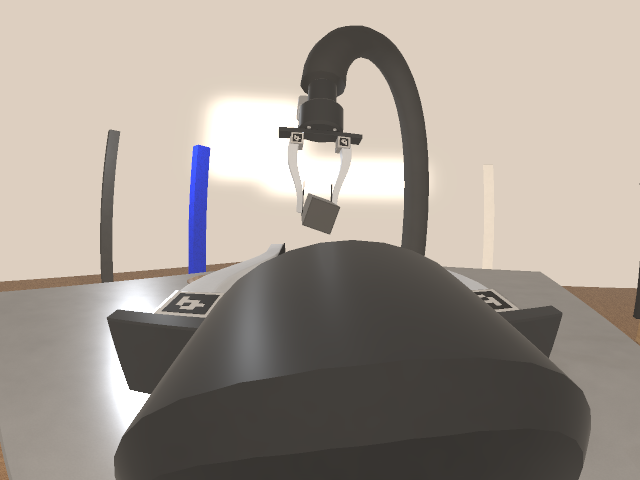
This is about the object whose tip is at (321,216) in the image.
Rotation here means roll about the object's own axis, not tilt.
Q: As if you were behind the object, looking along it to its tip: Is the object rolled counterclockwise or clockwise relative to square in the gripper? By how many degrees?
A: Counterclockwise, 15°
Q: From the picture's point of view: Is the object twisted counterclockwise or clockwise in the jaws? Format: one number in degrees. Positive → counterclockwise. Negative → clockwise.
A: -15
